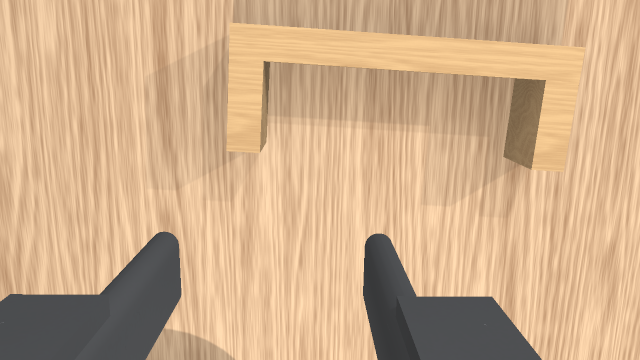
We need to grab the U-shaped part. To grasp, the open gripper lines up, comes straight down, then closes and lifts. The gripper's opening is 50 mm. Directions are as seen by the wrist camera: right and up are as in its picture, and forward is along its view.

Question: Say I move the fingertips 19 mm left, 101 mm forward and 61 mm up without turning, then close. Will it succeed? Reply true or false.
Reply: true
